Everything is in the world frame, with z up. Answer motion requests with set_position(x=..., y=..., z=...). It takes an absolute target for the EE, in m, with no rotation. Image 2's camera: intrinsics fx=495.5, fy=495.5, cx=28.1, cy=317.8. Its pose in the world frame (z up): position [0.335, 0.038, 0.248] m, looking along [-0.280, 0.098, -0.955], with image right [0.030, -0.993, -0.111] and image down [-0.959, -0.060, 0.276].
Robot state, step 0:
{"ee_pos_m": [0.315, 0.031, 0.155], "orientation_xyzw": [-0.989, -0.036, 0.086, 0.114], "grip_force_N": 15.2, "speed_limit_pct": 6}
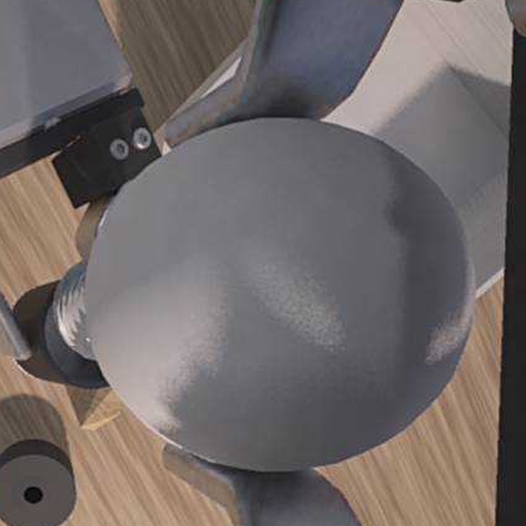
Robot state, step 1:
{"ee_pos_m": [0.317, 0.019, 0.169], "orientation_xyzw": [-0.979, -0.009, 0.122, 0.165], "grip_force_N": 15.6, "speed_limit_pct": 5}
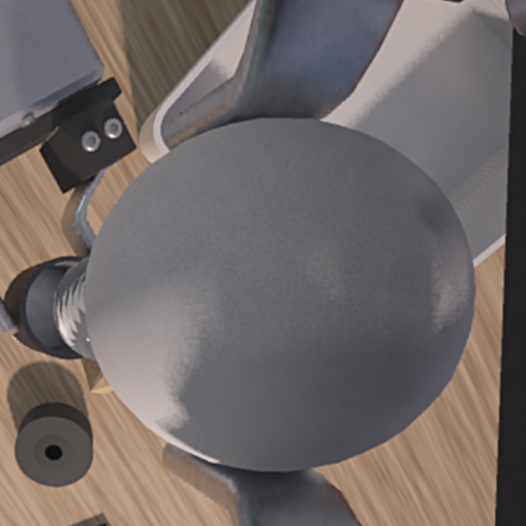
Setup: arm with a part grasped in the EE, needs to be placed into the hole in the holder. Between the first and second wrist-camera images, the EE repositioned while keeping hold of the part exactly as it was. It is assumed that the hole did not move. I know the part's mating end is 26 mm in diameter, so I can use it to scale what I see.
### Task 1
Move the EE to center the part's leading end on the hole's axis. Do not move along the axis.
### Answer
set_position(x=0.317, y=0.019, z=0.169)

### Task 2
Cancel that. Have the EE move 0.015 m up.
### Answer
set_position(x=0.317, y=0.019, z=0.184)
